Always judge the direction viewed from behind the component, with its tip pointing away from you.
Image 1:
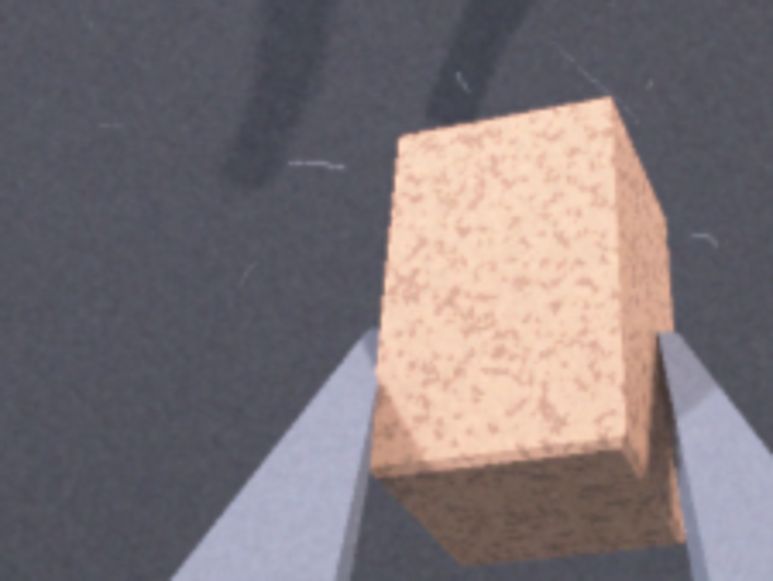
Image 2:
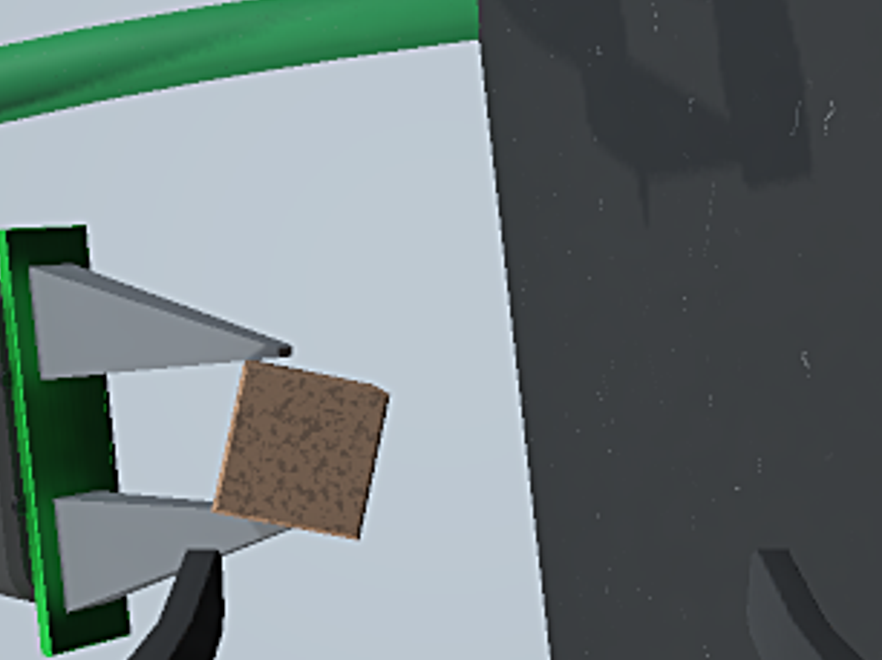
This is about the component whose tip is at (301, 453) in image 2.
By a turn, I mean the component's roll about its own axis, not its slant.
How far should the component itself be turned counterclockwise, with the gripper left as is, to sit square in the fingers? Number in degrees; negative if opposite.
-18.5
